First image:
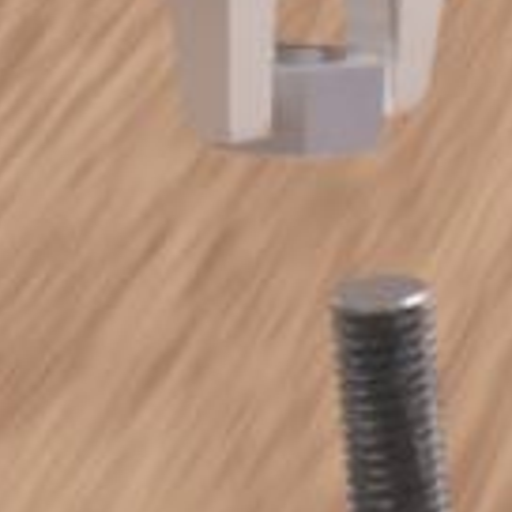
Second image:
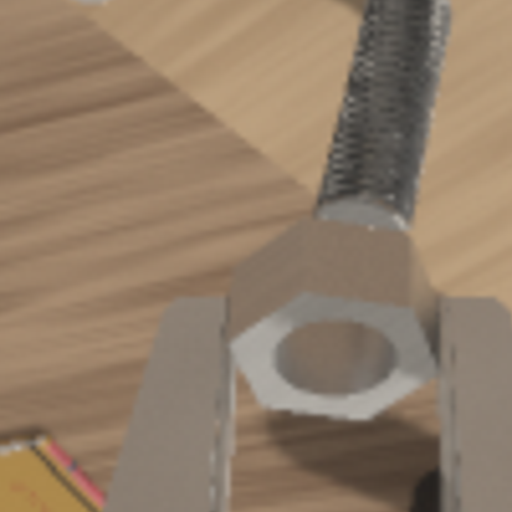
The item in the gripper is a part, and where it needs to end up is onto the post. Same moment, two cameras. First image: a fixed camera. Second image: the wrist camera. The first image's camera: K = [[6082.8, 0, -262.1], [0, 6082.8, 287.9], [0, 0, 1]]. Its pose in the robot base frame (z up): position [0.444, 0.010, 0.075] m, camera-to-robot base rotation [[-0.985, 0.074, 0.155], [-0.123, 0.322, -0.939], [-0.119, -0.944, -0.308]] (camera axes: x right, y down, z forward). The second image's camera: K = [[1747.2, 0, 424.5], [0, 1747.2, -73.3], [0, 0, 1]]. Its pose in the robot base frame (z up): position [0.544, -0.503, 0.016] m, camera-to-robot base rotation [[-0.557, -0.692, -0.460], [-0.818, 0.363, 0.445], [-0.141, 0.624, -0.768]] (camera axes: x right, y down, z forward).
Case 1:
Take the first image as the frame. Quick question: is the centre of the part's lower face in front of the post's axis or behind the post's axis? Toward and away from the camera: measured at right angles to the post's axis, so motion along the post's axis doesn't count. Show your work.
The first image: leading end at [291, 145], post at [379, 290]
The second image: leading end at [335, 279], post at [359, 233]
Let g be the gap along the axis, d the offset away from the first image's camera, and s the offset to the right in the first image
s ≈ -5.6 mm
In the first image it looks 11.6 mm out along the axis: 0.95 g + 0.32 d = 11.6
In the second image it looks 3.5 mm out along the axis: 0.77 g - 0.47 d + 0.44 s = 3.5
Solving: g = 10.6 mm, d = 4.7 mm
So: Behind

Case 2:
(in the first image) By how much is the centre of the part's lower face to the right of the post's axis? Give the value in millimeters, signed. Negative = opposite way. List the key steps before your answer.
Leading end at [291, 145], post at [379, 290]
Gap along the axis ≈ 10.7 mm
Pushed straight on, it lands at [303, 277]
Its miss has a component of 74.3 px to the left
Scale that way ≈ 13.17 px/mm
Offset = 74.3 / 13.17 = 5.6 mm
So: -5.6

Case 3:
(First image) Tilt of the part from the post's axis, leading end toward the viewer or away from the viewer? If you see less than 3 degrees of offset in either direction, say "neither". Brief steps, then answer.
If it were straight, the part would be seen about 73° from end-on
It's seen about 80° from end-on
Its tail end leans 80 - 73 = 7° away from the viewer, so its leading end points toward the viewer
So: Toward

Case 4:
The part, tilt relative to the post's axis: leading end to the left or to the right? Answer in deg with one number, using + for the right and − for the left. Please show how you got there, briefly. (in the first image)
Leading end at [291, 145]
10 mm back along its center line: [293, 15]
If it were straight, that would be at [279, 19]
The difference has a component of 14.8 px to the right
At about 13.26 px/mm, that's 14.8 / 13.26 = 1.1 mm
Its tail end leans asin(1.1 / 10) = 6° that way, so its leading end points to the left
So: -6

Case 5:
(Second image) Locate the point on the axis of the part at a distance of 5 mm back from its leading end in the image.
[335, 337]

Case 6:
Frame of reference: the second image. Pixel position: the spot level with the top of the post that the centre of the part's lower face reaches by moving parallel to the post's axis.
[361, 169]

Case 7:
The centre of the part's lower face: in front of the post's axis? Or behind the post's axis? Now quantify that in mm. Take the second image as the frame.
In front, 7.3 mm

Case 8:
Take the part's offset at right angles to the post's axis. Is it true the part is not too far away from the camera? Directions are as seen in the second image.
Yes
